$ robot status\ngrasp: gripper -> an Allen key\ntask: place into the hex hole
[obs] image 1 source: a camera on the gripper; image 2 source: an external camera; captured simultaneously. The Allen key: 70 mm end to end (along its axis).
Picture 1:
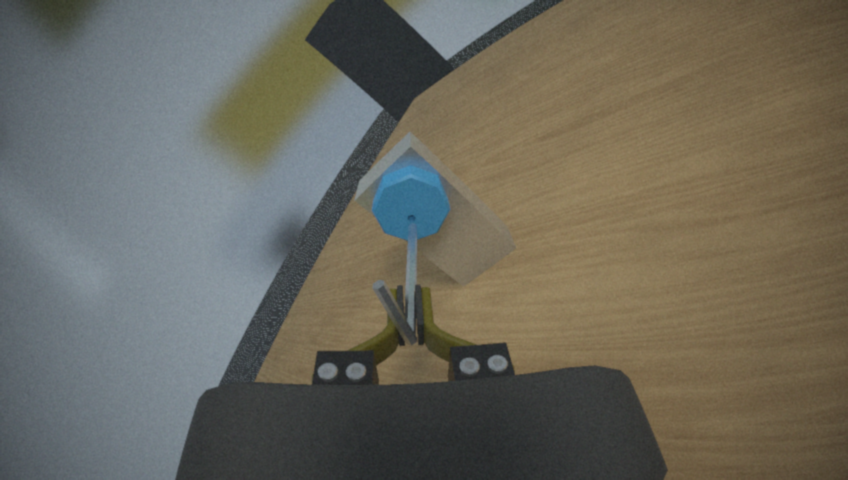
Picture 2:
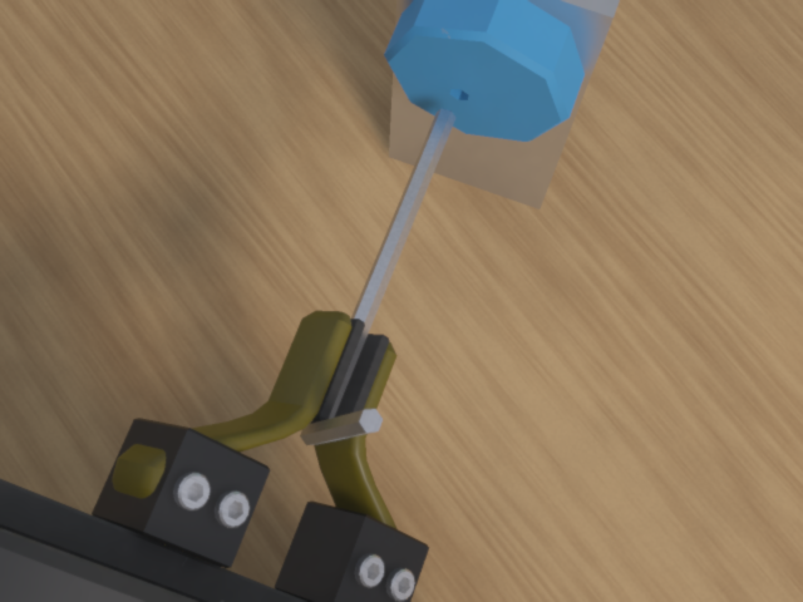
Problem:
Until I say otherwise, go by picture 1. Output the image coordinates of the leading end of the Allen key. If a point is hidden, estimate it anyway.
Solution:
(412, 226)

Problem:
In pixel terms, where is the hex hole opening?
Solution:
(411, 218)

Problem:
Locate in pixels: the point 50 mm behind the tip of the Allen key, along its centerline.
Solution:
(410, 298)

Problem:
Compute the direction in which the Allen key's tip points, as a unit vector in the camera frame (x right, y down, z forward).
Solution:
[-0.01, -0.55, 0.83]

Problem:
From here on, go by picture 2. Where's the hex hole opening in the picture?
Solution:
(459, 94)

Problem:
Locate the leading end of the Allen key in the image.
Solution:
(446, 113)

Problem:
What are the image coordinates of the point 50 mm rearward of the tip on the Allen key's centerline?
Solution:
(353, 339)

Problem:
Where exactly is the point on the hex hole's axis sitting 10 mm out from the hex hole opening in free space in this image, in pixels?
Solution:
(442, 137)

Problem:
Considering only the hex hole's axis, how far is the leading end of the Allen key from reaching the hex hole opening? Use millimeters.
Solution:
3.8 mm

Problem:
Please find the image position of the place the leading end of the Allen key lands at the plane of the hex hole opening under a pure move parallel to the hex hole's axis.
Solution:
(453, 97)

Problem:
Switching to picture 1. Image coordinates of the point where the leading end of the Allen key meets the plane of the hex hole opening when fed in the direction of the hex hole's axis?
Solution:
(412, 222)

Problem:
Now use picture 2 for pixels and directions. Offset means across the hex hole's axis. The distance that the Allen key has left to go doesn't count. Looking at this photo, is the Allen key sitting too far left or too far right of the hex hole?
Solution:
It's sitting too far left.

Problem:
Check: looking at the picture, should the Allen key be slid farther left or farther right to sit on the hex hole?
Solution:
Farther right

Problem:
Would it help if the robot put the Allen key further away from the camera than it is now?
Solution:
No

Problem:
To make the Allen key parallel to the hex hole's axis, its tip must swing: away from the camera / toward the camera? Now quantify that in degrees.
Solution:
Toward, 3°

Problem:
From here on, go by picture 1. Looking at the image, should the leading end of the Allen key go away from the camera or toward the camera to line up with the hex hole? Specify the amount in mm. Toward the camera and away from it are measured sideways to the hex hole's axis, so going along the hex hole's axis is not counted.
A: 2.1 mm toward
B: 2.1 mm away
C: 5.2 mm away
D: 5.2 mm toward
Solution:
A
